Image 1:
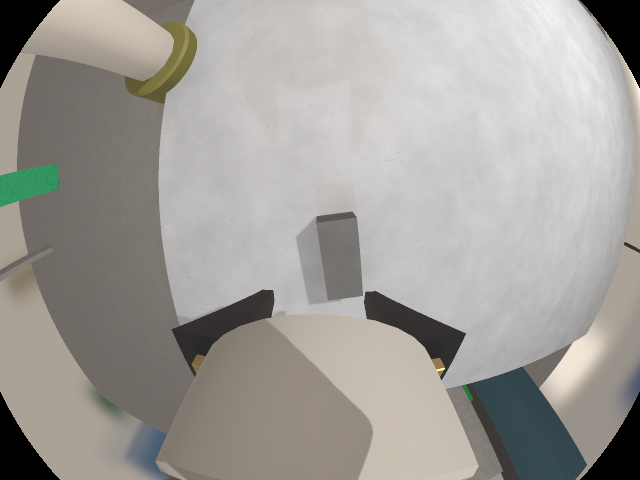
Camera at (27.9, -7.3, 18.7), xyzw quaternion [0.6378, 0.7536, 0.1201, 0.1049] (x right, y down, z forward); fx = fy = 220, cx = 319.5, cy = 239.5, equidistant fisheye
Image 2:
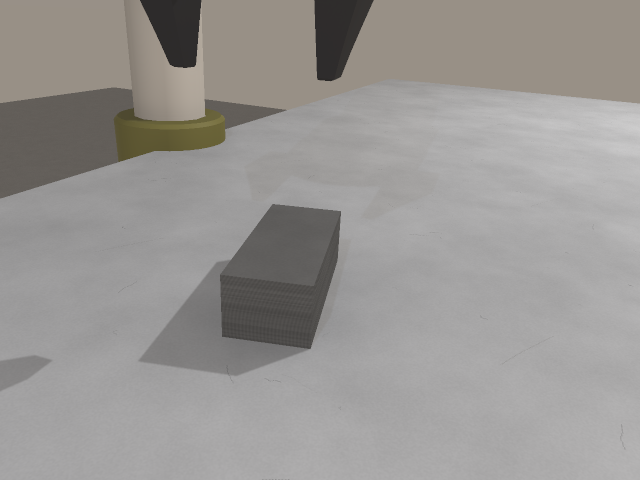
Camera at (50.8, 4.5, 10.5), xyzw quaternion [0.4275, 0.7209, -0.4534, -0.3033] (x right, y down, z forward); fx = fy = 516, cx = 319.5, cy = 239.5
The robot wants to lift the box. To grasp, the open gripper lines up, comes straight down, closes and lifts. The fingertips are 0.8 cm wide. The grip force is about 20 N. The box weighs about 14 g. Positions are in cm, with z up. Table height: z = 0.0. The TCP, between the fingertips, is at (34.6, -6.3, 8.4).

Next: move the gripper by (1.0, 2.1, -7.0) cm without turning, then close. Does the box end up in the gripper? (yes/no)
yes

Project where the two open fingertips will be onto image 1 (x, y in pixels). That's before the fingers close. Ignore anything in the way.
(312, 264) and (370, 265)
